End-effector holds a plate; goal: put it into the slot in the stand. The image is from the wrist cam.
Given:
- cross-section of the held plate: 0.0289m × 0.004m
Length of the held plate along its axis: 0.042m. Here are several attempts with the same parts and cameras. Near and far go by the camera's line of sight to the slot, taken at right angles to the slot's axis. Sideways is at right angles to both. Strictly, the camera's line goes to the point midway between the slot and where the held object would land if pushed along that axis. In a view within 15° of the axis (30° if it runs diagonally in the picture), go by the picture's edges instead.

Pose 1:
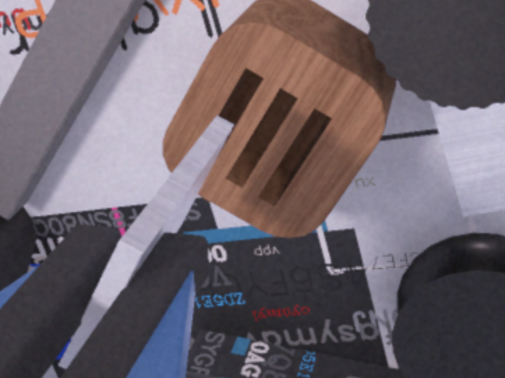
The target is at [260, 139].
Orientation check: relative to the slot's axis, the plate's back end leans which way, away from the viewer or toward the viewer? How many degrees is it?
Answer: 0°
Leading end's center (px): [199, 171]

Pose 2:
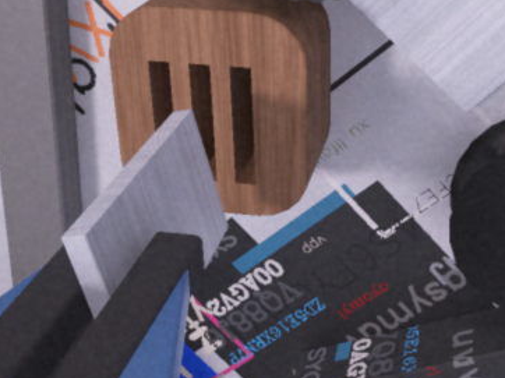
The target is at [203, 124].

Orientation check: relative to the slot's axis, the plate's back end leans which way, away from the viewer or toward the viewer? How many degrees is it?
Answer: Away, 1°
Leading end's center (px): [202, 170]

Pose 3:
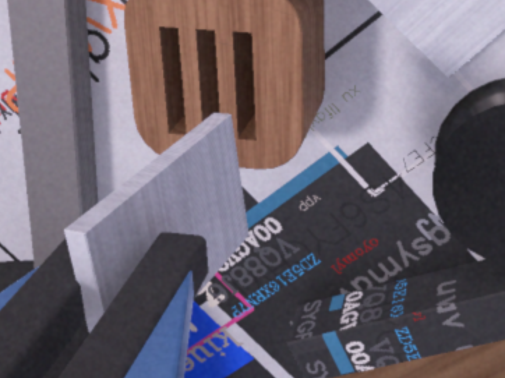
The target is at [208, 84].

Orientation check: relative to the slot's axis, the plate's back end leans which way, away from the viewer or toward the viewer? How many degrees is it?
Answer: Away, 7°
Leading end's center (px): [232, 174]

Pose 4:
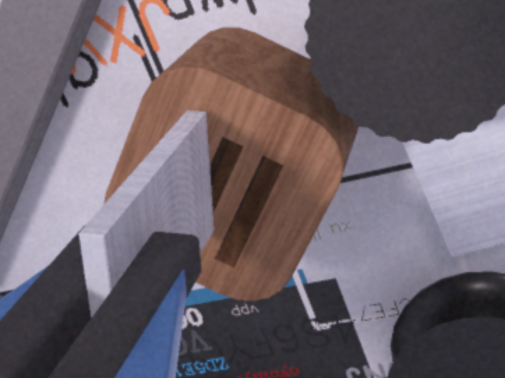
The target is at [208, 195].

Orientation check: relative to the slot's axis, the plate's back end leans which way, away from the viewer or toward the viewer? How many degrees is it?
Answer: Away, 1°
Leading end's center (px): [201, 171]

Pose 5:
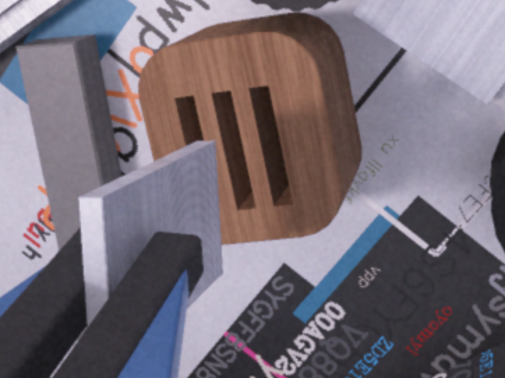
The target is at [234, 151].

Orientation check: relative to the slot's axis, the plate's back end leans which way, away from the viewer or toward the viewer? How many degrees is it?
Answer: Toward, 5°
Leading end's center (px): [210, 206]

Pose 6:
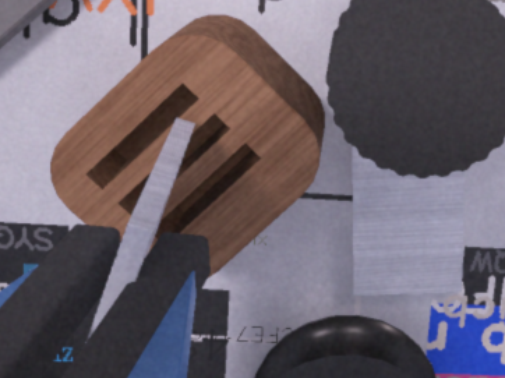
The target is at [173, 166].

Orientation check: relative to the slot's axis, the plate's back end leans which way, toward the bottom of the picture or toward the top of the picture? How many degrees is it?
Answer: Down, 4°
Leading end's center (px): [164, 179]

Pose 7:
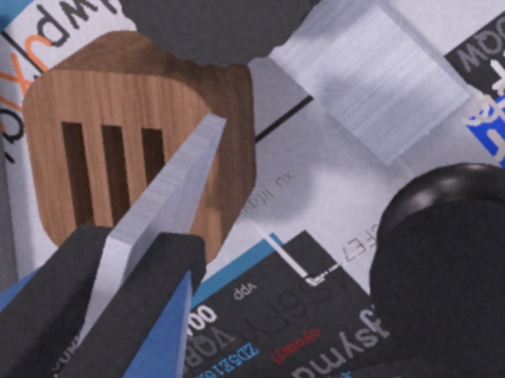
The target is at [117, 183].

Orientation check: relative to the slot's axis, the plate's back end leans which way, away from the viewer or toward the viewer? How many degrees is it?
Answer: 0°
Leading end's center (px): [199, 171]

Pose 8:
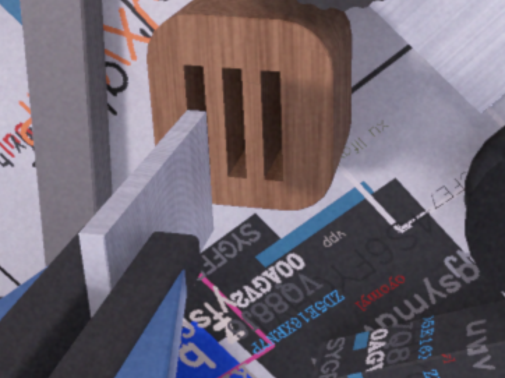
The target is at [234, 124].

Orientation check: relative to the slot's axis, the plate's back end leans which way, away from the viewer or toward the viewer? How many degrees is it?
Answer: 0°
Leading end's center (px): [201, 171]
